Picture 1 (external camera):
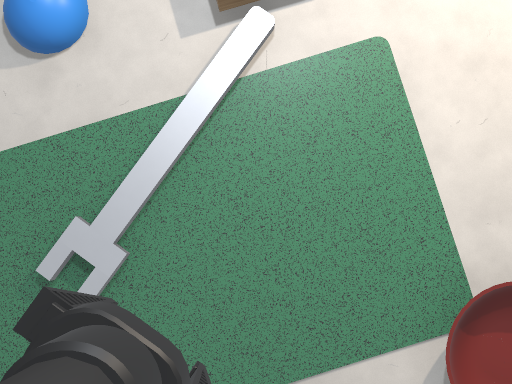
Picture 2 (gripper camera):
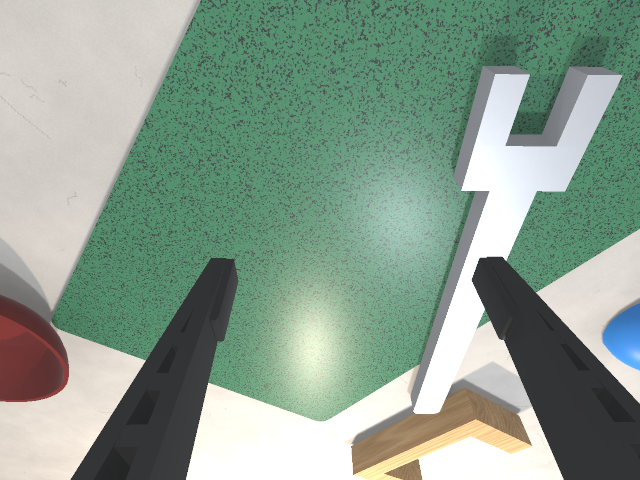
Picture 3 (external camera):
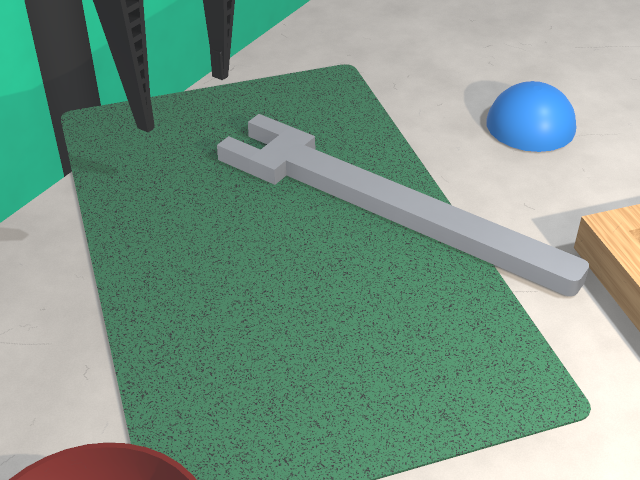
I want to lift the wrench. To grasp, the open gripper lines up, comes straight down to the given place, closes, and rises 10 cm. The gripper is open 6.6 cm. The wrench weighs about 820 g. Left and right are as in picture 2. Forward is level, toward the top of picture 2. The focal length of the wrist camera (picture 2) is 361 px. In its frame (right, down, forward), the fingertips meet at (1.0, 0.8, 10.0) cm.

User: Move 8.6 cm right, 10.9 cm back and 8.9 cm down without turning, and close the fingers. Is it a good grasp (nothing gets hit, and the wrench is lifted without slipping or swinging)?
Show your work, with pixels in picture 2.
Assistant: Open fingertips: (415, 298) and (515, 298)
Their height above the table: 0.7 cm
Way in: clear.
The fingers overlap it by 0.7 cm from their tips.
Width at the pads: 2.3 cm
Once gripped, the pads press on it head-on.
Weight: about 820 g
Center of mass: (469, 285), 1.1 cm horizontally from the middle of where it's gripped
The pads can hold that.
Answer: Yes

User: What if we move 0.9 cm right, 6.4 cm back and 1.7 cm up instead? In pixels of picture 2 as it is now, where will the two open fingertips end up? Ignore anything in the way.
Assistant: (279, 437) and (467, 436)

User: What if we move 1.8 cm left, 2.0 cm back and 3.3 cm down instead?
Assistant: (213, 247) and (385, 247)
